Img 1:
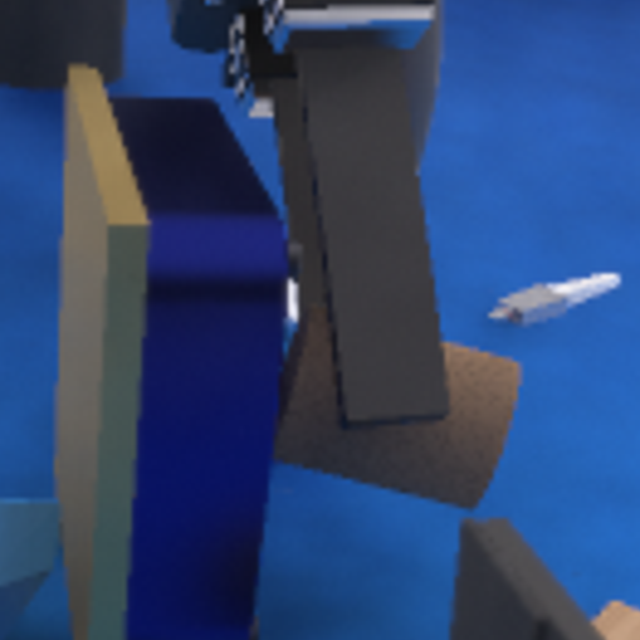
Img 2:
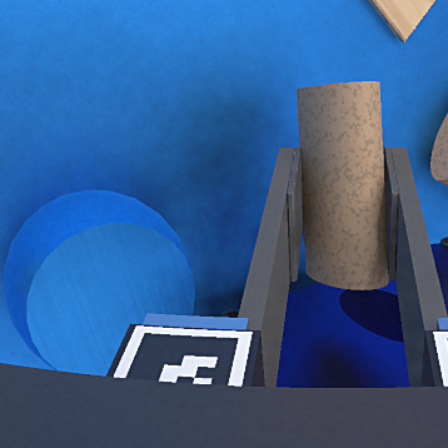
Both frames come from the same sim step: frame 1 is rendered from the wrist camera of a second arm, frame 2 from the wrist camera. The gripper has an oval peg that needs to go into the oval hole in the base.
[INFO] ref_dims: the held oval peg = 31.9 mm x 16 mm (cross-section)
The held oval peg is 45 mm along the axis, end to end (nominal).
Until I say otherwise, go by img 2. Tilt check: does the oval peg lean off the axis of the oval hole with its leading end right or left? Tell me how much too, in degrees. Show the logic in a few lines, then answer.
Leading end at (345, 275)
30 mm back along its center line: (339, 148)
If it were straight, that would be at (344, 154)
The difference has a component of 5.9 px left
At about 4.41 px/mm, that's 5.9 / 4.41 = 1.3 mm
Its back end leans asin(1.3 / 30) = 2° that way, so its leading end points right
So: right, 2°

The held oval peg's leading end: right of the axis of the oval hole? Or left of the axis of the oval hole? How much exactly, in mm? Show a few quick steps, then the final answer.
Leading end at (345, 275), oval hole at (387, 313)
Gap along the axis ≈ 15.6 mm
Pushed straight in, it lands at (346, 330)
Its miss has a component of 41.1 px left
Scale that way ≈ 4.0 px/mm
Offset = 41.1 / 4.0 = 10.3 mm
So: left, 10.3 mm

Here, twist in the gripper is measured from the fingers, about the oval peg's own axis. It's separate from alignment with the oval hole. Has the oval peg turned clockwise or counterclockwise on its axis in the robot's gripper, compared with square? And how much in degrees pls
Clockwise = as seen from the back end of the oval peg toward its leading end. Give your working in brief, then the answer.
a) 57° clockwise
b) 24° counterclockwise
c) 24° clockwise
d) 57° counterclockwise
Across its leading end, its midline runs from (314, 279) to (375, 270)
Square in the fingers, that would run from (311, 276) to (379, 273)
So it's rolled about 24° counterclockwise
So: b

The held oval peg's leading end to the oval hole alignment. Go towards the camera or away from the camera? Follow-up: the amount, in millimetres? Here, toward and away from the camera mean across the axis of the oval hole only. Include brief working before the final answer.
Img 2: leading end at (345, 275), oval hole at (387, 313)
Img 1: leading end at (286, 381), oval hole at (218, 413)
Let g be the gap along the axis, d the offset away from img 2's camera, and s the offset to the right in img 2
s ≈ -10.3 mm
In img 2 it looks 9.0 mm out along the axis: 0.86 g + 0.5 d + 0.02 s = 9.0
In img 1 it looks -6.3 mm across the axis (down is positive): 0.98 d - 0.19 s = -6.3
Solving: g = 15.6 mm, d = -8.4 mm
So: away, 8.4 mm

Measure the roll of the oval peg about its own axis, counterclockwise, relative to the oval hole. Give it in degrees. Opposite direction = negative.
-12

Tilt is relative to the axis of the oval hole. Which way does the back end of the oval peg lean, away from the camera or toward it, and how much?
Away from the camera, 14 degrees.
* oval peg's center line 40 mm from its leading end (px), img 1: (473, 430)
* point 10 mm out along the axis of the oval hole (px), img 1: (270, 413)
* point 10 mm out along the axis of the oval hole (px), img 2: (387, 279)
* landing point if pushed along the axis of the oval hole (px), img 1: (208, 381)
